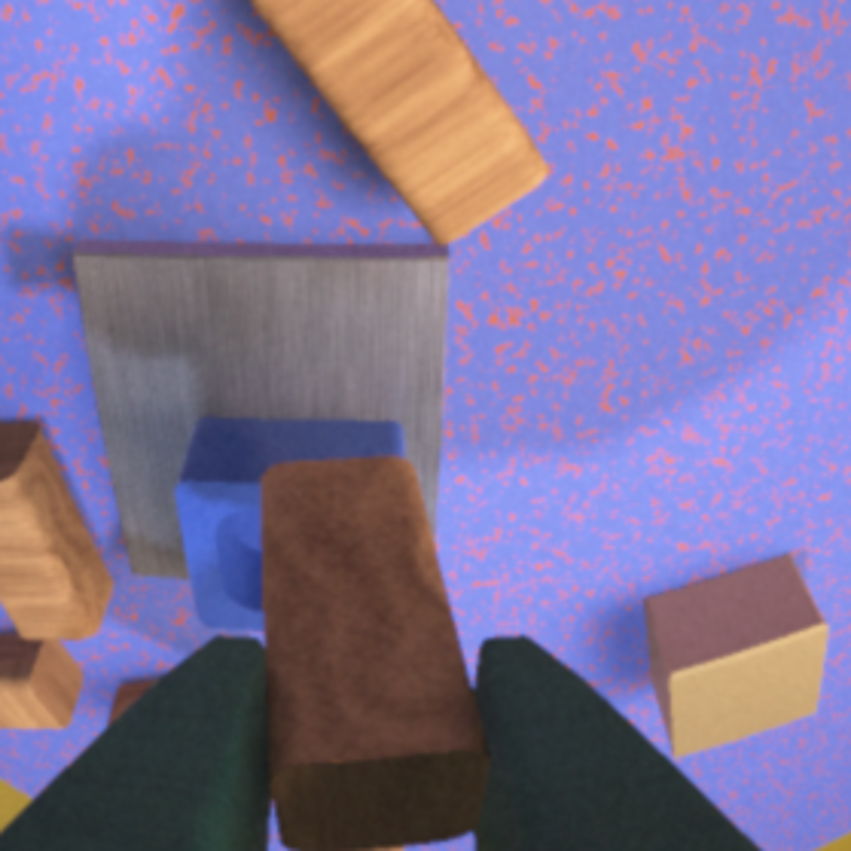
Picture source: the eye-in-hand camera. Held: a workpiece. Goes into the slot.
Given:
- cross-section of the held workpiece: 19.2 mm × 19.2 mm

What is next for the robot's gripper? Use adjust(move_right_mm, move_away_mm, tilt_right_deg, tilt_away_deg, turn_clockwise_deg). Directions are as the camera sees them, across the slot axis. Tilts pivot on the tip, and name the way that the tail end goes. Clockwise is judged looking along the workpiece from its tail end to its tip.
adjust(-5.9, 32.5, -7, 1, 0)
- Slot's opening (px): (295, 565)
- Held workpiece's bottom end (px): (339, 516)
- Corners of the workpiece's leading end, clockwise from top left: (258, 462), (417, 453), (413, 561), (268, 571)
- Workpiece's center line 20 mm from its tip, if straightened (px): (334, 635)
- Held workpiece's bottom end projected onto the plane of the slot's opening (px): (344, 417)
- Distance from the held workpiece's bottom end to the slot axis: 33 mm
